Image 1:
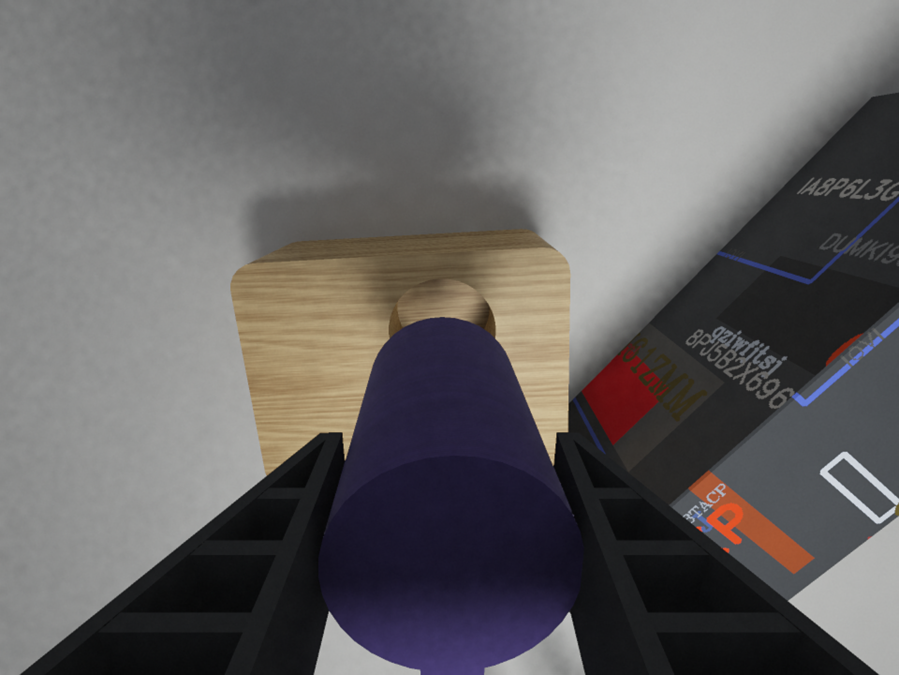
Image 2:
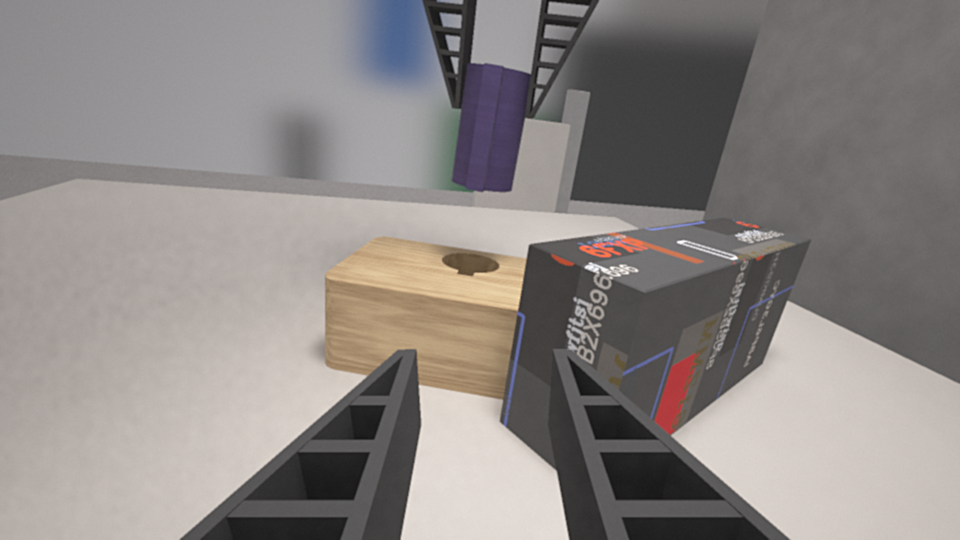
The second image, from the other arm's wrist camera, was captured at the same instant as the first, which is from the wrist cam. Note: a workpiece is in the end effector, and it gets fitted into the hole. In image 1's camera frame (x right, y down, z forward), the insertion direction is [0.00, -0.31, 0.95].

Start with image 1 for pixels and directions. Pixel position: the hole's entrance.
(442, 331)
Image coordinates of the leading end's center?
(442, 386)
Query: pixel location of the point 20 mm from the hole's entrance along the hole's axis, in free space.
(441, 353)
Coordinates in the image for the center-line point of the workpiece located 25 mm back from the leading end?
(445, 439)
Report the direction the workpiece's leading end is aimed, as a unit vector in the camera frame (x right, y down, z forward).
[-0.04, -0.31, 0.95]
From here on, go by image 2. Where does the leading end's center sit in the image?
(481, 184)
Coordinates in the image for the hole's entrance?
(470, 262)
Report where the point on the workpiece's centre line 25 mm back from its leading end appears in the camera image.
(489, 138)
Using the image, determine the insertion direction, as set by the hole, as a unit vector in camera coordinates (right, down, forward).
[-0.12, 0.93, 0.34]
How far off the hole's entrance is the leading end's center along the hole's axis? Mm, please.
45 mm
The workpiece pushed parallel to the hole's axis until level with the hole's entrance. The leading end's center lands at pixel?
(472, 262)
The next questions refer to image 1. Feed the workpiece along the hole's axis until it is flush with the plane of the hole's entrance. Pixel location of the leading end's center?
(444, 328)
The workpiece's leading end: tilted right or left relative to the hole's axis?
Left
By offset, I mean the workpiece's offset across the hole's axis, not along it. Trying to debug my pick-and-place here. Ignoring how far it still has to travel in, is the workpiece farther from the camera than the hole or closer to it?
Closer
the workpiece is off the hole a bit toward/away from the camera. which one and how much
toward, 1 mm
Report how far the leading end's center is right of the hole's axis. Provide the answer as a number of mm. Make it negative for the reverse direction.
1
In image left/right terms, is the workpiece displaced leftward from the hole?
No
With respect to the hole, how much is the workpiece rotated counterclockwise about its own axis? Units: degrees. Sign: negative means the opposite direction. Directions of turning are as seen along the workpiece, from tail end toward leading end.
-3.2
